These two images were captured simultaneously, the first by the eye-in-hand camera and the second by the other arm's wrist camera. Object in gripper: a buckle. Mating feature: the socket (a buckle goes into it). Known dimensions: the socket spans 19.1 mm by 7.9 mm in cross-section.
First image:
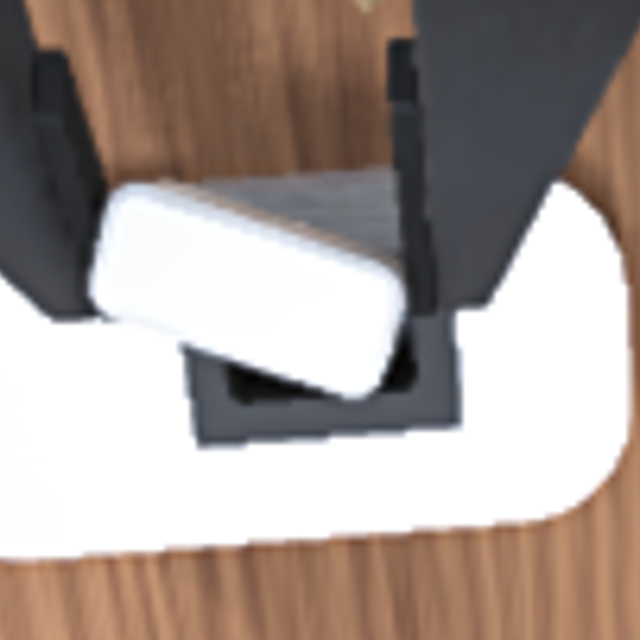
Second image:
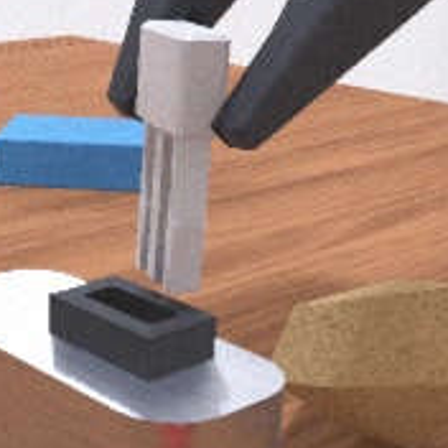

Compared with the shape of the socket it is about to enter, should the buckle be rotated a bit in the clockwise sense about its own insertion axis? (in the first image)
No
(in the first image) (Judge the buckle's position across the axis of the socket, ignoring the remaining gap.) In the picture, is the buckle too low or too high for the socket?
It's too high in the picture.
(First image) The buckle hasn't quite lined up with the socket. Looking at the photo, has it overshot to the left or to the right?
It has overshot to the left.
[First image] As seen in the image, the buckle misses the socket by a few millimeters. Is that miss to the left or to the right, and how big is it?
To the left, 1 mm
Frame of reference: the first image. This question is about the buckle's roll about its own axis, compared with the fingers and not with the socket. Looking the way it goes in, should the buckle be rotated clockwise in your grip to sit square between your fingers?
No
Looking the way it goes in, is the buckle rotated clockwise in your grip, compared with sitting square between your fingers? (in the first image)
Yes
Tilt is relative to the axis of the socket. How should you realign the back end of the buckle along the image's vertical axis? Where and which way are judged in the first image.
Tilt it down
